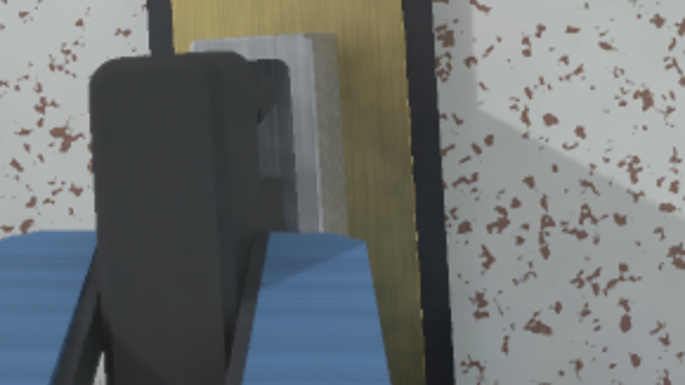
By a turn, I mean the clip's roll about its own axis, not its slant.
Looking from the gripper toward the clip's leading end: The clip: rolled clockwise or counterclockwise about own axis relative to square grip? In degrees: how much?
Counterclockwise, 4°

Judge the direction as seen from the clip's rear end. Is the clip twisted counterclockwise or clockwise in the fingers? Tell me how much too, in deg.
Counterclockwise, 4°

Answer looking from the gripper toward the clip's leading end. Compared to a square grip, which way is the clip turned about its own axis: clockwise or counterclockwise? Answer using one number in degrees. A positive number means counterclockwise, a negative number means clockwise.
4
